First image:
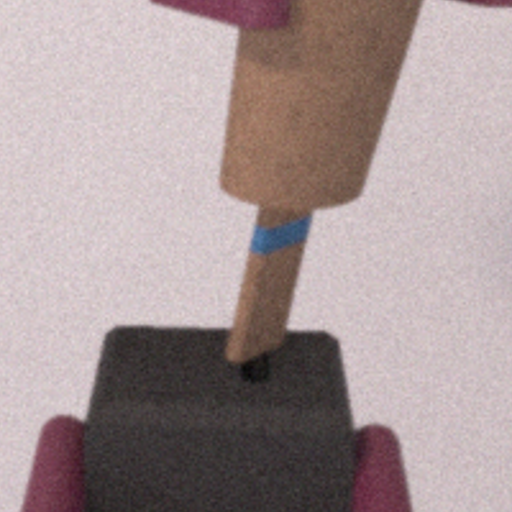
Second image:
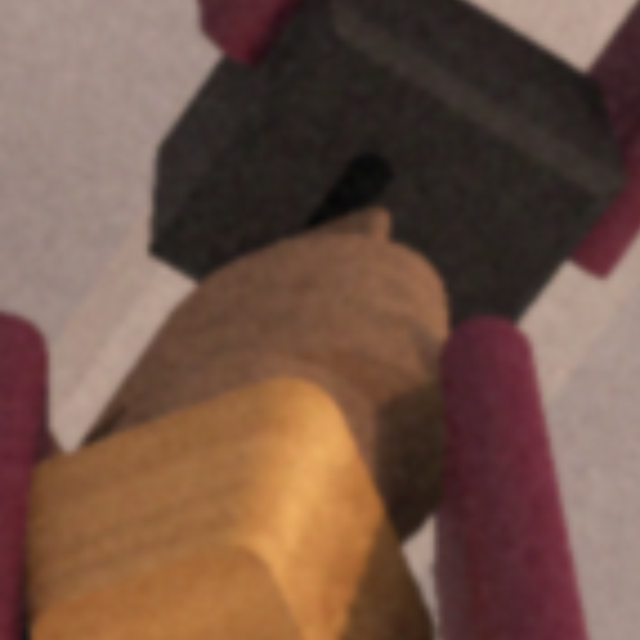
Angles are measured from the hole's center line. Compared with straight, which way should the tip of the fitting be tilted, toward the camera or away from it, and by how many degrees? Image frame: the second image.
Toward the camera, 8°

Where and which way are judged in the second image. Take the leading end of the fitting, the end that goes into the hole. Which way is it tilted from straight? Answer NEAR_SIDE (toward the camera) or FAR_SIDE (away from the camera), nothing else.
FAR_SIDE

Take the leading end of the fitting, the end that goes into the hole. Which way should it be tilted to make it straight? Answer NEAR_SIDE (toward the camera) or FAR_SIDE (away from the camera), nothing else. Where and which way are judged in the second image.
NEAR_SIDE

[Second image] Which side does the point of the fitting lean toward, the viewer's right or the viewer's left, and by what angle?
The viewer's right, 7°

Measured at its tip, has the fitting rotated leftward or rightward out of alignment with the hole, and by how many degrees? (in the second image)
Rightward, 7°

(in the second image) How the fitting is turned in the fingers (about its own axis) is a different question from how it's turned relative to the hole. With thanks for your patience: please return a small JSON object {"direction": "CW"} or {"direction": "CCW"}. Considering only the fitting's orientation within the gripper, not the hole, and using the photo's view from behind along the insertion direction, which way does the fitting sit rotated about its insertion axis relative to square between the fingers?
{"direction": "CCW"}

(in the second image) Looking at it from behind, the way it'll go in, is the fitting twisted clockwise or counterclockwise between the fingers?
counterclockwise

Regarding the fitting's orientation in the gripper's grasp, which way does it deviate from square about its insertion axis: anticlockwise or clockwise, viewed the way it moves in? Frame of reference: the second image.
Anticlockwise

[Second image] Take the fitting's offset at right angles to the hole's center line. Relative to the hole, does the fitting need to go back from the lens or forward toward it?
Forward toward the lens, 1.3 mm.

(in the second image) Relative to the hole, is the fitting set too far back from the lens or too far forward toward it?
Too far back from the lens, 1.3 mm.

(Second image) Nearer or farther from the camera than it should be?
farther

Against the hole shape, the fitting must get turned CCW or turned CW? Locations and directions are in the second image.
CCW

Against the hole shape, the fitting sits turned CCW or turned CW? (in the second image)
CW

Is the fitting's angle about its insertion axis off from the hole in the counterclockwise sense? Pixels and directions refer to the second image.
No.

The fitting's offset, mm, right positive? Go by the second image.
-0.9 mm

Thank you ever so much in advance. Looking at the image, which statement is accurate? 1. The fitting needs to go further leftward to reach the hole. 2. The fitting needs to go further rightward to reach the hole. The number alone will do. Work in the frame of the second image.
2
